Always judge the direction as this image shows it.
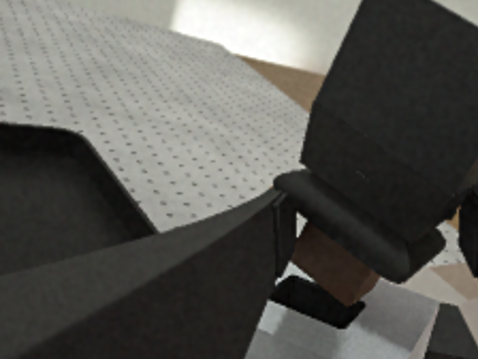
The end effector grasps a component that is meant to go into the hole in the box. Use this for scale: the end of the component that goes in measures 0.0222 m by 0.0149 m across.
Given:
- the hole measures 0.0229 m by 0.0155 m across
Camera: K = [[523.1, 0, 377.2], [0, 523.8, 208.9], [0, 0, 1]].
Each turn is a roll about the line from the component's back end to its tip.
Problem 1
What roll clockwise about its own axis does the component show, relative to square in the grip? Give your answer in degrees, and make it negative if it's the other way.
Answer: +28

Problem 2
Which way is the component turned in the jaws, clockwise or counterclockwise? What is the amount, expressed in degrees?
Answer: clockwise, 28 degrees
